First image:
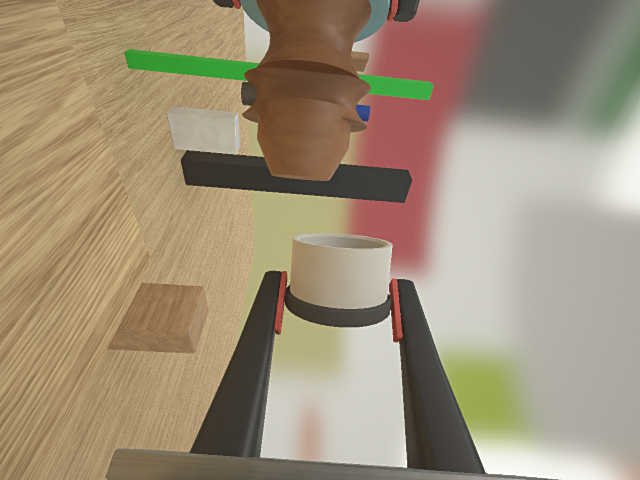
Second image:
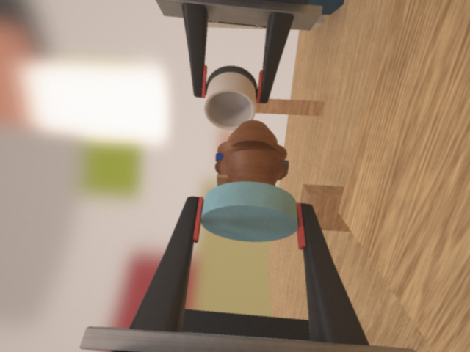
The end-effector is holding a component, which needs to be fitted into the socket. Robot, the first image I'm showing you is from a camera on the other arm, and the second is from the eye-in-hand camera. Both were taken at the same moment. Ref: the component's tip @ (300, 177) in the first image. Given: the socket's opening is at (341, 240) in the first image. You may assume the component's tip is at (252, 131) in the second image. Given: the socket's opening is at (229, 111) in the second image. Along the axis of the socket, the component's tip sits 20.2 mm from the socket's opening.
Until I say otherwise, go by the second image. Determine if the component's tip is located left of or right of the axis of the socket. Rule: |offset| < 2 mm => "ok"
right

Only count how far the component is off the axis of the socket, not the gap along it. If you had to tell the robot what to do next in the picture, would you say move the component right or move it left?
I'd say move it left.

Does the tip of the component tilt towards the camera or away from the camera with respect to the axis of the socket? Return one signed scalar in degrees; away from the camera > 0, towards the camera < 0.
-0.9

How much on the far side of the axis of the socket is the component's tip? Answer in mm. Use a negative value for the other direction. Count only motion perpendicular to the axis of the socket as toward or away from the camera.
-3

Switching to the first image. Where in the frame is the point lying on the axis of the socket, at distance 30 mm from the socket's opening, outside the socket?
(348, 151)

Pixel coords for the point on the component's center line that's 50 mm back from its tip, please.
(313, 12)

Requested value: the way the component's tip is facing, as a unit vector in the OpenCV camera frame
[-0.09, 0.99, 0.14]

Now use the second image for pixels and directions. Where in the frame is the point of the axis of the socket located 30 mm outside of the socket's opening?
(226, 145)

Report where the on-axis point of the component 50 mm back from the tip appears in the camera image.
(249, 204)

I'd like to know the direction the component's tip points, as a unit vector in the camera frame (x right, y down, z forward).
[0.08, -0.84, 0.54]

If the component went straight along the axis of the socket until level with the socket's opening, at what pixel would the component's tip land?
(253, 109)

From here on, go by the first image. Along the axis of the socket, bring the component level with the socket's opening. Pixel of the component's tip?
(297, 238)

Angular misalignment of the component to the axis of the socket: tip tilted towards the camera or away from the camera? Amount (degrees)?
towards, 1.0°
